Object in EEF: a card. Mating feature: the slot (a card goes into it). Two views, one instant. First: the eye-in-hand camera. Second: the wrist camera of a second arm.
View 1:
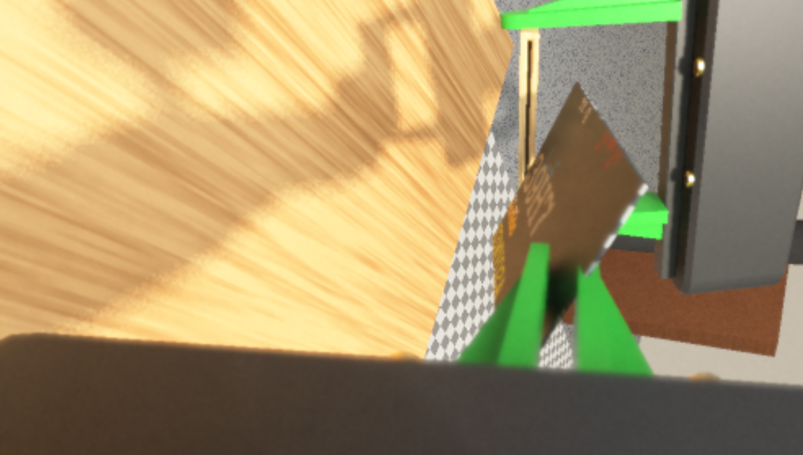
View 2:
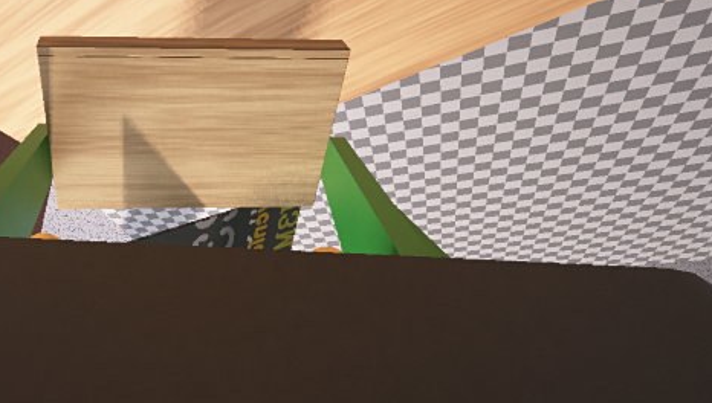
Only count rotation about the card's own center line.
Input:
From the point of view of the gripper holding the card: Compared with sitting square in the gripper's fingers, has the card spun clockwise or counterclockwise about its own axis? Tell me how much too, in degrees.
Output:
26° clockwise
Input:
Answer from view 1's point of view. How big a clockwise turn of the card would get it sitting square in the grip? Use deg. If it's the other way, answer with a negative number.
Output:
-26
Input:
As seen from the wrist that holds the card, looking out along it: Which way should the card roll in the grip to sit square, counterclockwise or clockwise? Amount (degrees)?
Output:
26° counterclockwise
